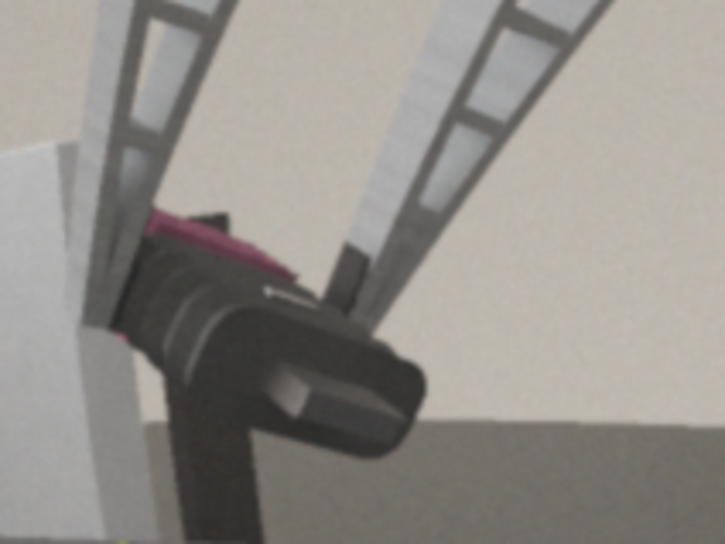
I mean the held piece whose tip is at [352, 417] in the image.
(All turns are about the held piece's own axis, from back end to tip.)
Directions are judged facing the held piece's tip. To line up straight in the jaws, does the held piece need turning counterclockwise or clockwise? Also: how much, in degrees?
Counterclockwise, 7°
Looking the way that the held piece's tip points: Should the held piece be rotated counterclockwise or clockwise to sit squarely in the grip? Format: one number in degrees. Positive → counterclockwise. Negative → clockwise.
-7
